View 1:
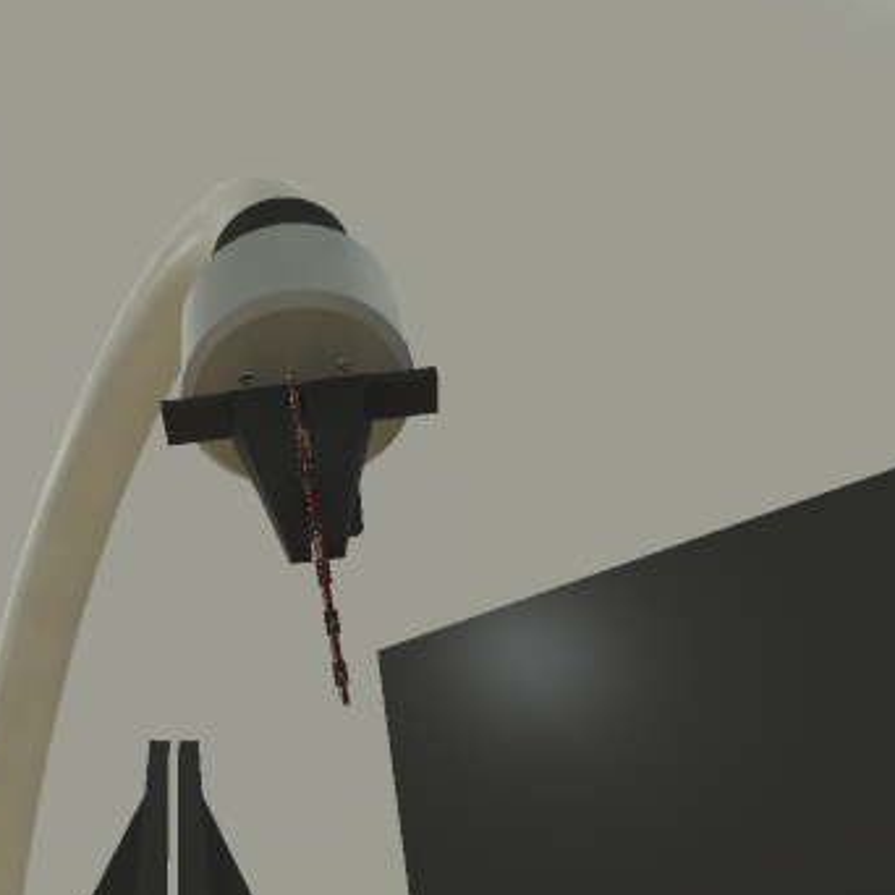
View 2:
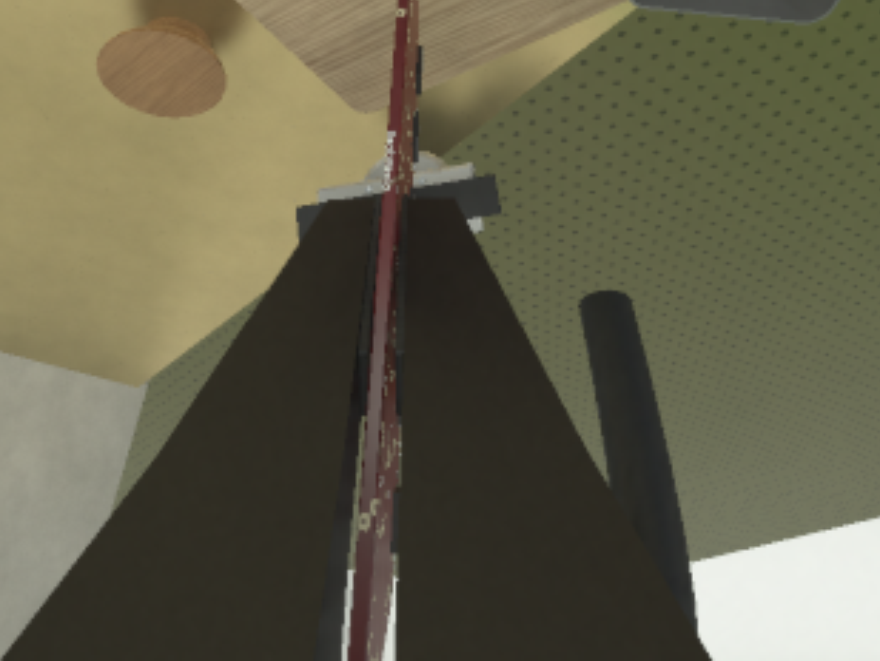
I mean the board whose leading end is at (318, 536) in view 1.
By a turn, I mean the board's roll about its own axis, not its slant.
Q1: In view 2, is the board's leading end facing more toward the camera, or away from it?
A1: away
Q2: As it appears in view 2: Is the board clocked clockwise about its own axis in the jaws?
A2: yes
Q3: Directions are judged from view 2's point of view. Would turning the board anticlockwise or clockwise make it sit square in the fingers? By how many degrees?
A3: anticlockwise, 3°
